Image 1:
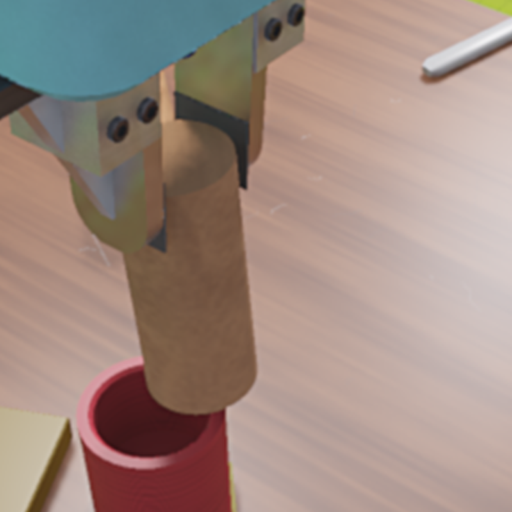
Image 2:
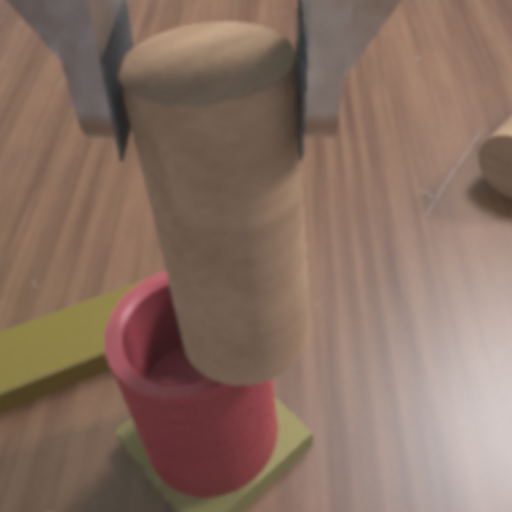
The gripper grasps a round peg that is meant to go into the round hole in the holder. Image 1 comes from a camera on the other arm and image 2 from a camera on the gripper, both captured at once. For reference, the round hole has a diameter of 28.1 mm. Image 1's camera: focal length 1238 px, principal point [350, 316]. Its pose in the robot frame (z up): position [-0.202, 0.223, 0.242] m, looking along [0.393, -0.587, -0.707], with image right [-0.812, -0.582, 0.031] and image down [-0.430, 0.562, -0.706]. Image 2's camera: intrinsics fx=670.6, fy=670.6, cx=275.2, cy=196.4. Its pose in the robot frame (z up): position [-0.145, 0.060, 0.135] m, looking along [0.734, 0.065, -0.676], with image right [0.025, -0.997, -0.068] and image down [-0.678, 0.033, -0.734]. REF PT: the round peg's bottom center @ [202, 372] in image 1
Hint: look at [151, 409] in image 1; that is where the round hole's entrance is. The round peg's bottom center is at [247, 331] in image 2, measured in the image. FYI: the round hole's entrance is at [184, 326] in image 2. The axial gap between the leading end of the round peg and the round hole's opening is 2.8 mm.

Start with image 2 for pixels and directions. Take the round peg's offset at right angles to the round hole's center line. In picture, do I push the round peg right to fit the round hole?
No
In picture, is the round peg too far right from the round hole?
Yes
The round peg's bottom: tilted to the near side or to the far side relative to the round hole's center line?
near side
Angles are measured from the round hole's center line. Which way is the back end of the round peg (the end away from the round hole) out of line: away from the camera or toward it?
Away from the camera
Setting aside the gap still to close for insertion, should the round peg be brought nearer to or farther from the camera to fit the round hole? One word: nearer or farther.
farther
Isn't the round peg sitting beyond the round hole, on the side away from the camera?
No
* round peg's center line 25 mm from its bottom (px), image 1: [191, 296]
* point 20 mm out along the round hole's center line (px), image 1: [144, 351]
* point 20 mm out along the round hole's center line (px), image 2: [168, 265]
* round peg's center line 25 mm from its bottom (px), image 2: [234, 245]
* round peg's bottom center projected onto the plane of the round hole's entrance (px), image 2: [248, 339]
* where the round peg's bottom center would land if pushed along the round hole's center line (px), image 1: [202, 380]
